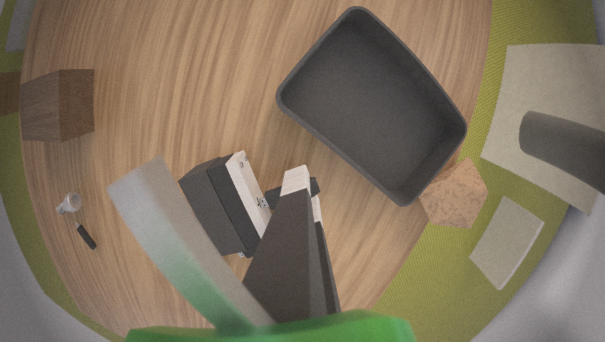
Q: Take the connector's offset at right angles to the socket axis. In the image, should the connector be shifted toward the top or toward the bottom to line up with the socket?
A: Toward the top
